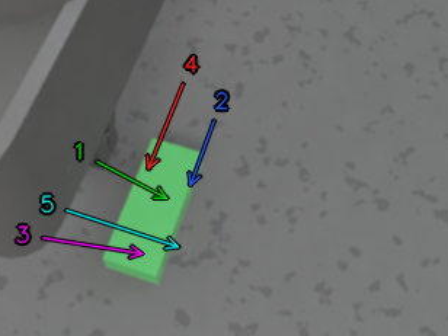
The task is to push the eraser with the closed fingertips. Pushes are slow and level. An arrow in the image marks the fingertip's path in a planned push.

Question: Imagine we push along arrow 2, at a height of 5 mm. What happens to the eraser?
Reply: It slides, and turns clockwise by about 5° (seen from above).
